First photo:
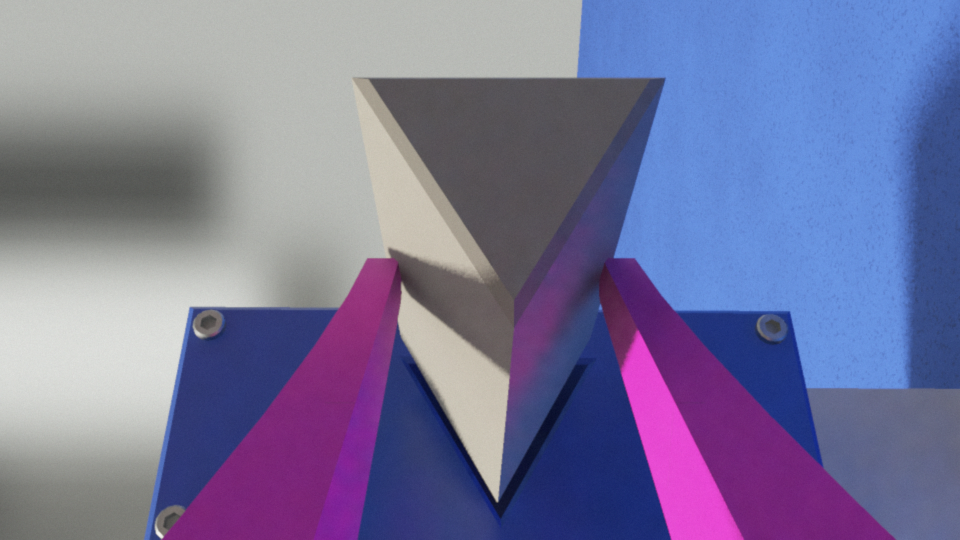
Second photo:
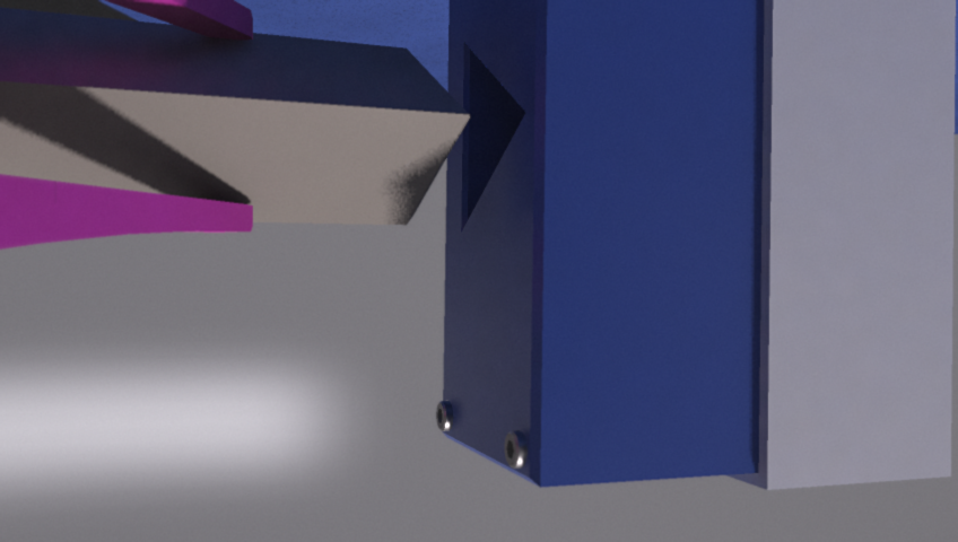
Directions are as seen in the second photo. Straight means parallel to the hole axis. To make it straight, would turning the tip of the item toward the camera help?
Yes
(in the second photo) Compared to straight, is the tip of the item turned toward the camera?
No
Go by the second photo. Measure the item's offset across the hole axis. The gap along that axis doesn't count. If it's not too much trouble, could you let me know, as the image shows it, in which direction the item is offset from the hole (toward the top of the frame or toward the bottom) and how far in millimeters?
Toward the bottom of the frame, 0.8 mm
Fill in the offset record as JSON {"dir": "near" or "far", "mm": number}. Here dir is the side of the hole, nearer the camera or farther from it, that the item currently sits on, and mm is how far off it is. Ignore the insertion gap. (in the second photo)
{"dir": "near", "mm": 0.9}
